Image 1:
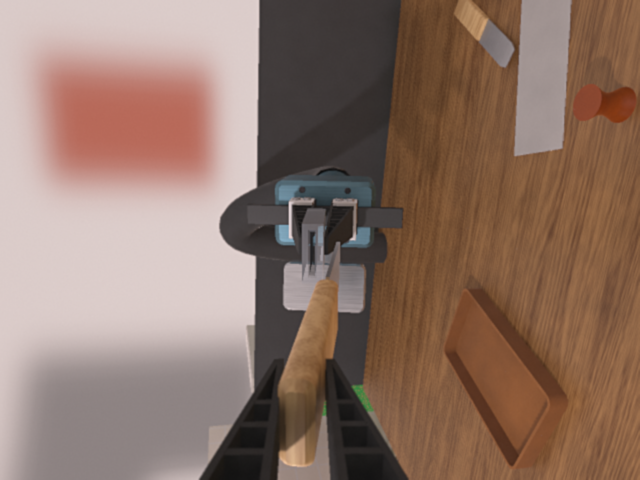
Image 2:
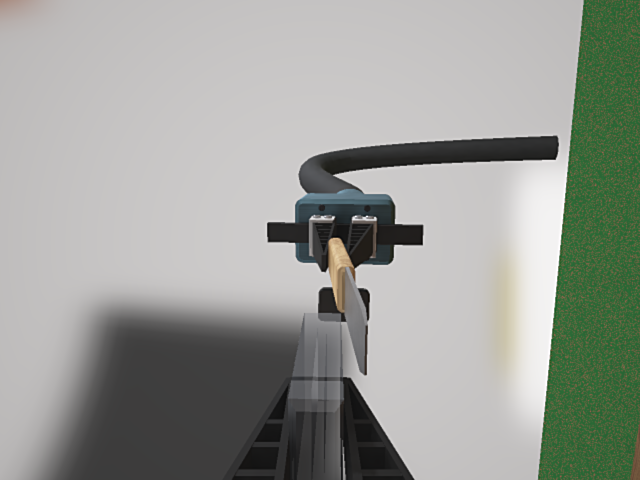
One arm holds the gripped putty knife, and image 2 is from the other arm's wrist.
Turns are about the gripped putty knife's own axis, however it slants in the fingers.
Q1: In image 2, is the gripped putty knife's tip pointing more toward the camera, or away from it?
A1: Toward
